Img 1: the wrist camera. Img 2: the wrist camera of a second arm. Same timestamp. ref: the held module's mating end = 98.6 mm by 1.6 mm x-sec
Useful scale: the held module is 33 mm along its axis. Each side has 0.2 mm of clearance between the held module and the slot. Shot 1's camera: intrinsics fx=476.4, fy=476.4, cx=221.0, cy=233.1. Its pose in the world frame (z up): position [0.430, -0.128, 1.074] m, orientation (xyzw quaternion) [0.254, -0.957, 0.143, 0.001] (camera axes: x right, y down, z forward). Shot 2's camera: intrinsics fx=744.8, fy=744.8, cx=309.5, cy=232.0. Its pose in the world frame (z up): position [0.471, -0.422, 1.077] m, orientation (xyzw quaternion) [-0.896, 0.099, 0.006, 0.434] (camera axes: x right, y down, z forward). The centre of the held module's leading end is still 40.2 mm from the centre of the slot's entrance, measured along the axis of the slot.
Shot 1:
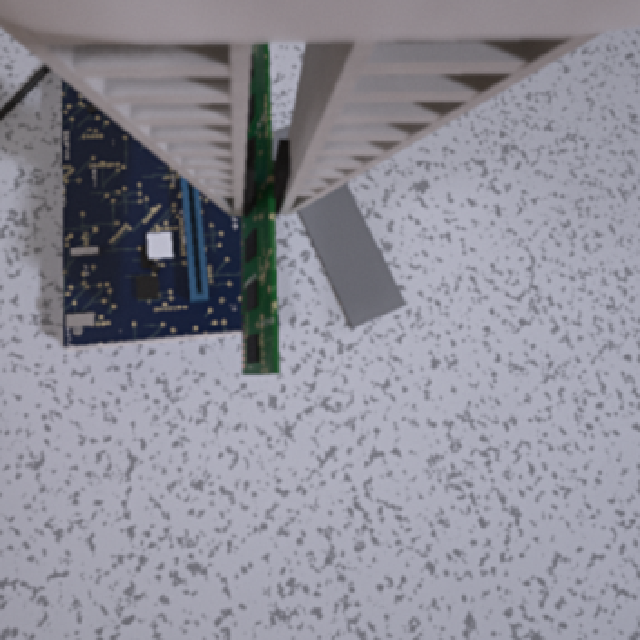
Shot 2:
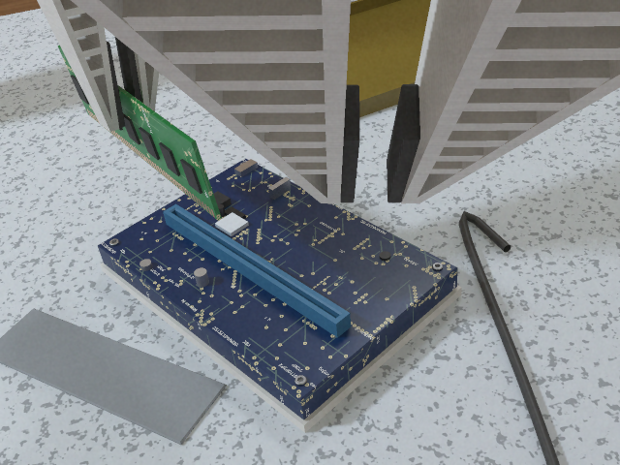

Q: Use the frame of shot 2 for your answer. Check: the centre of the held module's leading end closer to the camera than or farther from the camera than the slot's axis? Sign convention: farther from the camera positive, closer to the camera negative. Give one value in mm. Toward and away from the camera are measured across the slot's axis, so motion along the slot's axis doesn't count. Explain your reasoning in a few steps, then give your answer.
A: Shot 2: leading end at (147,160), slot at (247,257)
Shot 1: leading end at (242,215), slot at (189,174)
Let g be the gap along the axis, d the offset away from shot 2's camera, and s the offset to the right in shot 2
s ≈ -28.3 mm
In shot 2 it looks 42.8 mm out along the axis: 0.77 g + 0.64 d + 0.04 s = 42.8
In shot 1 it looks -12.2 mm out along the axis: 0.39 g - 0.84 d + 0.38 s = -12.2
Solving: g = 40.1 mm, d = 20.4 mm
Final answer: 20.4
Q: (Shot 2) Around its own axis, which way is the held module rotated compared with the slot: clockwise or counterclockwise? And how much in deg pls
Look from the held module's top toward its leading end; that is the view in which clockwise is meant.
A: 6 degrees clockwise
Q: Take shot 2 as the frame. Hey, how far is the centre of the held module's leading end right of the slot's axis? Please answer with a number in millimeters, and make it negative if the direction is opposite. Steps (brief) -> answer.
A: Leading end at (147,160), slot at (247,257)
Gap along the axis ≈ 40.2 mm
Pushed straight in, it lands at (170,242)
Its miss has a component of 71.1 px left
Scale that way ≈ 2.52 px/mm
Offset = 71.1 / 2.52 = 28.2 mm
Final answer: -28.2
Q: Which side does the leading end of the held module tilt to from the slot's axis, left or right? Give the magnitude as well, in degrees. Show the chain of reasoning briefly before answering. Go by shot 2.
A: Leading end at (147,160)
30 mm back along its center line: (120,93)
If it were straight, that would be at (127,89)
The difference has a component of 7.6 px left
At about 2.91 px/mm, that's 7.6 / 2.91 = 2.6 mm
Its top leans asin(2.6 / 30) = 5° that way, so its leading end points right
Final answer: 5 degrees right
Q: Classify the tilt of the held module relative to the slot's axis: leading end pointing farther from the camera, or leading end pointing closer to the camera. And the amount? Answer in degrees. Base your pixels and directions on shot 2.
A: 4 degrees farther
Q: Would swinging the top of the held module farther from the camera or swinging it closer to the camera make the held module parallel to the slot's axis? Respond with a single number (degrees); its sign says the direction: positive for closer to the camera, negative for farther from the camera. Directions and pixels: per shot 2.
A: -4
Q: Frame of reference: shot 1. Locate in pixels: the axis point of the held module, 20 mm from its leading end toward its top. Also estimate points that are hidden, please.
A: (258,191)
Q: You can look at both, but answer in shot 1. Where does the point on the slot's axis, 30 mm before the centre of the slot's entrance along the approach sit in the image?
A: (190,141)
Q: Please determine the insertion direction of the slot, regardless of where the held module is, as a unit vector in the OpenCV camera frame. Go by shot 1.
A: [-0.07, 0.27, 0.96]
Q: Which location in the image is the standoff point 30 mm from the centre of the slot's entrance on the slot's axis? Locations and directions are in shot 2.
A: (234,195)
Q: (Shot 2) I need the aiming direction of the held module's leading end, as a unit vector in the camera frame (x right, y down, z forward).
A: [0.16, 0.71, 0.68]
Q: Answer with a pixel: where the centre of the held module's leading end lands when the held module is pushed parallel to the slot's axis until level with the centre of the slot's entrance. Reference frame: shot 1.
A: (231,246)
